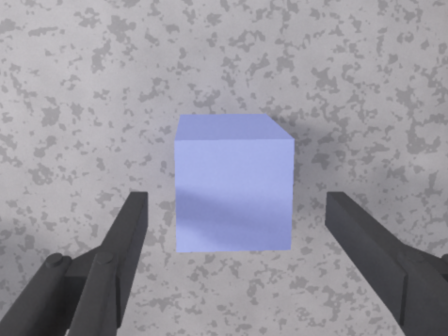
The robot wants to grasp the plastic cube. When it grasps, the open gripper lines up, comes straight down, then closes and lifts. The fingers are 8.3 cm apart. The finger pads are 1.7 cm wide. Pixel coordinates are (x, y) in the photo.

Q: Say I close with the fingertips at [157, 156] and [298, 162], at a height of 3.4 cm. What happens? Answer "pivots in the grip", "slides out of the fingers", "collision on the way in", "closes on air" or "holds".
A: holds
